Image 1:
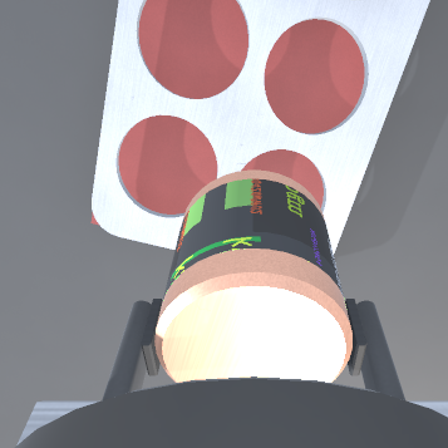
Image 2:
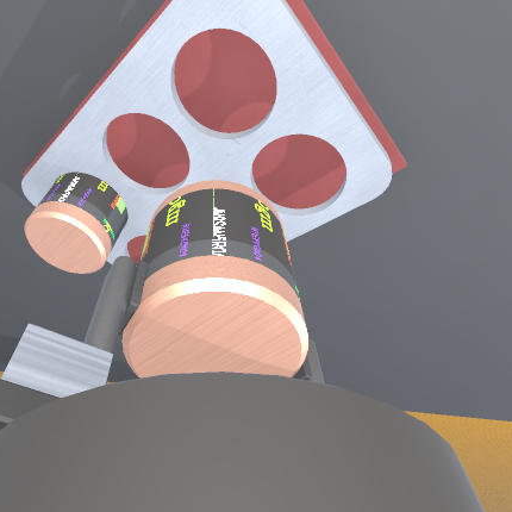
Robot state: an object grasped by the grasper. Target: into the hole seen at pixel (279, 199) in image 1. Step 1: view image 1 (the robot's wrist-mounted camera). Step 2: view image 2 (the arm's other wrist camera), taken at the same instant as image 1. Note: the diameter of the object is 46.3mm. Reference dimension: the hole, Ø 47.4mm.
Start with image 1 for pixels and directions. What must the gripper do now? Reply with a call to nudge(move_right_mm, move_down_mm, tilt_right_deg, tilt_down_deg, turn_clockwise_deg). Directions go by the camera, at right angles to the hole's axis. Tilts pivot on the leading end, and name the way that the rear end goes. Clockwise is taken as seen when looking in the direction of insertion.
nudge(19.3, 7.2, 5, -15, 0)
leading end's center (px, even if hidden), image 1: (253, 234)
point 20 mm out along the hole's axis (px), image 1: (285, 209)
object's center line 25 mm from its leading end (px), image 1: (253, 282)
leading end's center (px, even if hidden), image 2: (215, 240)
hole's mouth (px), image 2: (222, 89)
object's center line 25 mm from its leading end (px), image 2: (215, 286)
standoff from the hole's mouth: 78.3 mm
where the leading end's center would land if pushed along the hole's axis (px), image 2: (249, 126)
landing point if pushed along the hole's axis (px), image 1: (240, 185)
